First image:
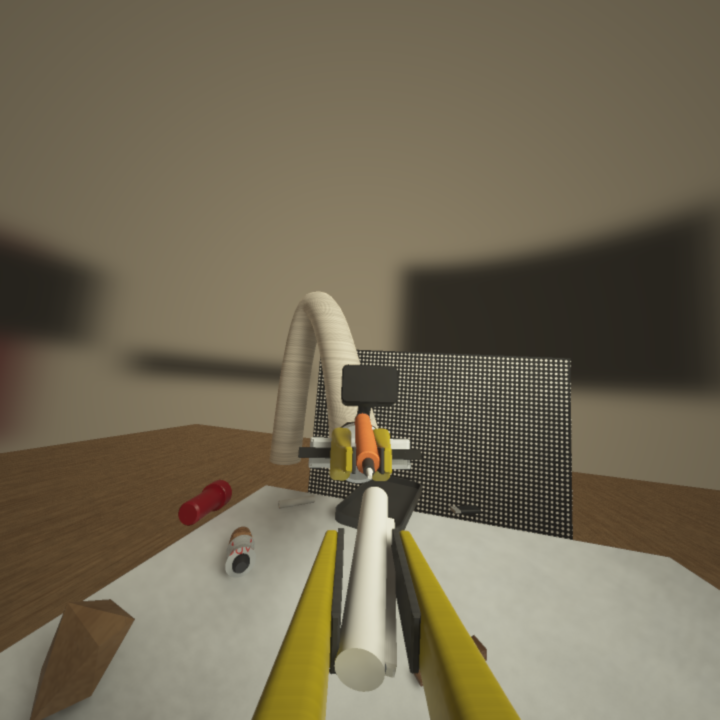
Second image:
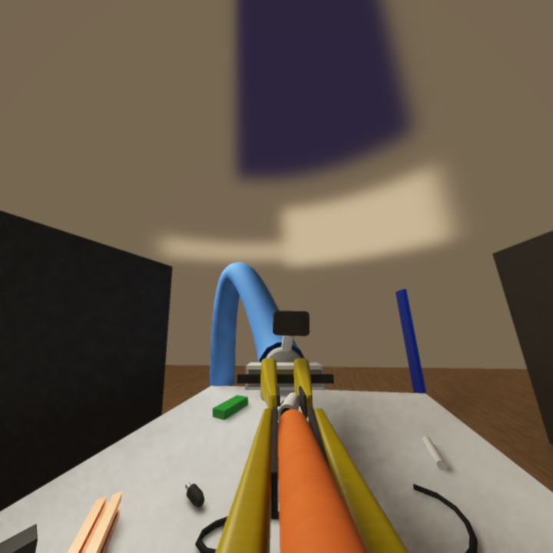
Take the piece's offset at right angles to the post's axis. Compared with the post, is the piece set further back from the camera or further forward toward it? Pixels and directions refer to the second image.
Further back
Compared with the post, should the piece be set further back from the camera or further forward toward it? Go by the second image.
Further forward
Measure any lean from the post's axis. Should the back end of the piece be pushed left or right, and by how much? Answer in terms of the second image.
Left, 7°
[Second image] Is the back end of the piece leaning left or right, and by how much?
Right, 7°
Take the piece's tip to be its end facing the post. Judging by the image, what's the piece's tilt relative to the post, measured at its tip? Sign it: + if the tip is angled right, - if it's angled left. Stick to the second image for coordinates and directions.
-7°
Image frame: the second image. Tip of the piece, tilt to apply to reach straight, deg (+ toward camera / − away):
-5°
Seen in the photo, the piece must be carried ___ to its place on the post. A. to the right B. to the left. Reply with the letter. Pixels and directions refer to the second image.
A
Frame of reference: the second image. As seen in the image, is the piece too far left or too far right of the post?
Too far left
